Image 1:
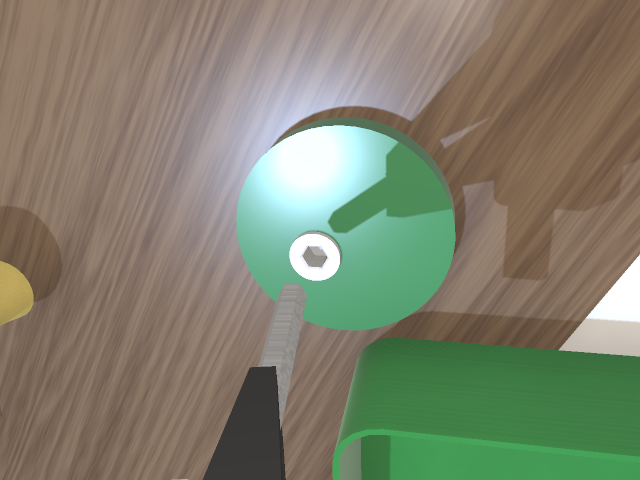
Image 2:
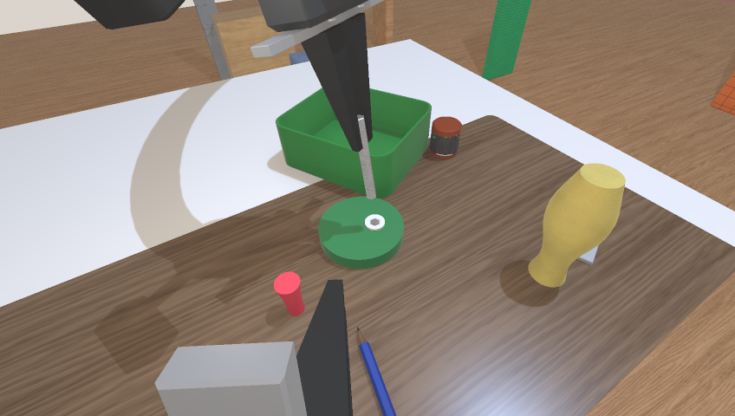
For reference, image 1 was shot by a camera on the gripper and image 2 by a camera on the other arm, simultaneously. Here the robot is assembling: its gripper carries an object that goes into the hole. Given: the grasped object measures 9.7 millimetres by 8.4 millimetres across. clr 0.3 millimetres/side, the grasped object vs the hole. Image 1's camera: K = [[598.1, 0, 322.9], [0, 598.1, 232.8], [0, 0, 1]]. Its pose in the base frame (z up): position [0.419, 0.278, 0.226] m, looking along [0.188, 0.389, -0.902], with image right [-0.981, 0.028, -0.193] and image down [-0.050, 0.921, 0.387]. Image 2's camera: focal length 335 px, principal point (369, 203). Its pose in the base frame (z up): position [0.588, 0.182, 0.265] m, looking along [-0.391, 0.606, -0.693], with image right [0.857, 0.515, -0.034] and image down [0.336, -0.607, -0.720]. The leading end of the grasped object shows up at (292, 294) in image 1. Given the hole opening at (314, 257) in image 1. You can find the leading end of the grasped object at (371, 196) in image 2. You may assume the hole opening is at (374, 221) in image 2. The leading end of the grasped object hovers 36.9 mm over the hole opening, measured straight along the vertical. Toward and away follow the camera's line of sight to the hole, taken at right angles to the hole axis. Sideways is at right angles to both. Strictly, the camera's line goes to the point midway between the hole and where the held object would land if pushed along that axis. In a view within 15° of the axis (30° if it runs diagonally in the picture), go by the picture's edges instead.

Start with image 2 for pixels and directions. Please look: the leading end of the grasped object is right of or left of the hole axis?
Left

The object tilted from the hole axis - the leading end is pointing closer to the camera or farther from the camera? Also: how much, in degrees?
4° closer

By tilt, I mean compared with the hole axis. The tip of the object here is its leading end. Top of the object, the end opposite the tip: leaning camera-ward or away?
Away

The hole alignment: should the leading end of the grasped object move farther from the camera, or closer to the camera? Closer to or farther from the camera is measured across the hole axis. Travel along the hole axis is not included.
Farther

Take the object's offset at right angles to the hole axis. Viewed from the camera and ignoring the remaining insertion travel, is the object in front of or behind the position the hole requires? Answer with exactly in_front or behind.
in_front

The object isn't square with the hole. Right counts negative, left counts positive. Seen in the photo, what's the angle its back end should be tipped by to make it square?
-6°

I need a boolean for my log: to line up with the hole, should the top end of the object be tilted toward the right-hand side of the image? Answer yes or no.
yes

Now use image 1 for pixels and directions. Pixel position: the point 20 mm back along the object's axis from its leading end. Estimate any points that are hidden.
(285, 326)

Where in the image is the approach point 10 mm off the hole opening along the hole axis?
(309, 268)

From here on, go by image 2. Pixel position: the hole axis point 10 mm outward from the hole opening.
(374, 214)

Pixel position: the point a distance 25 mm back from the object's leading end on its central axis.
(367, 174)

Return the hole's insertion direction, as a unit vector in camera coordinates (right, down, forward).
[0.03, 0.72, 0.69]

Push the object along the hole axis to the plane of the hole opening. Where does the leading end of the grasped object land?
(372, 223)

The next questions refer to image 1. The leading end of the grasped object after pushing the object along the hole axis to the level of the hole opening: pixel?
(315, 249)
